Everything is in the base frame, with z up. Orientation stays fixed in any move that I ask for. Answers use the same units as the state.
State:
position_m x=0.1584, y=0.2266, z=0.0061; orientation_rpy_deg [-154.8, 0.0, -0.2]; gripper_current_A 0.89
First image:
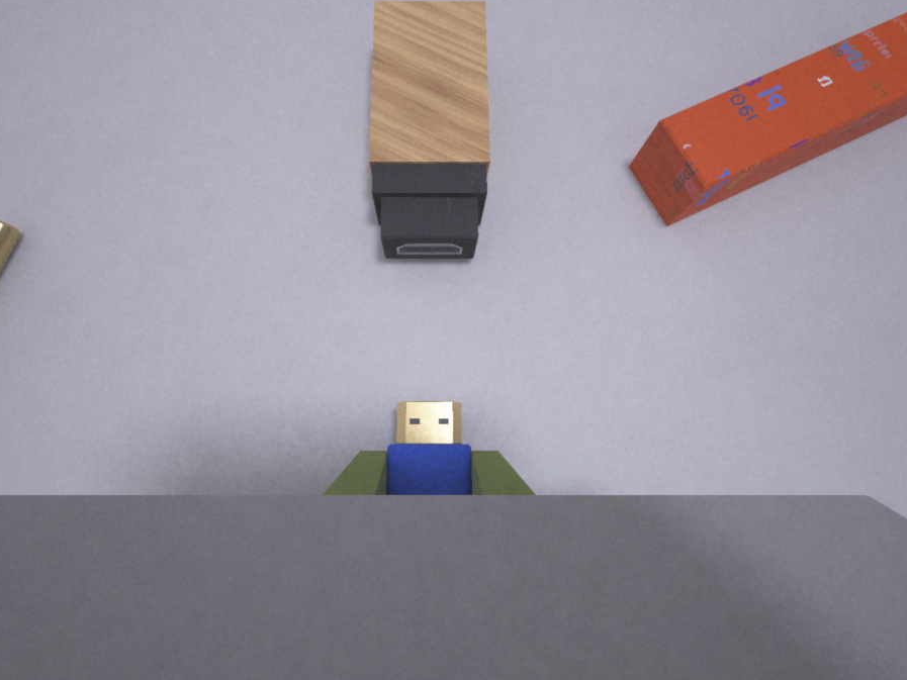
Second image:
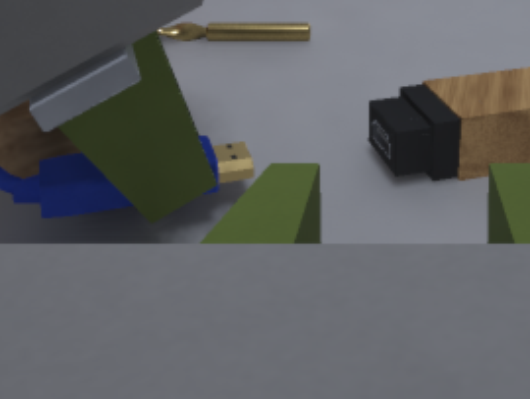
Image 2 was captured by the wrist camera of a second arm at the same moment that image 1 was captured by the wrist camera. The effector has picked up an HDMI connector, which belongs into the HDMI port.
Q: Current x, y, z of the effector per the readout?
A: x=0.1584, y=0.2266, z=0.0061
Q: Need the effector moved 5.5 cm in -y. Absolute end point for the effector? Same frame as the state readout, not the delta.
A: x=0.1584, y=0.1716, z=0.0061
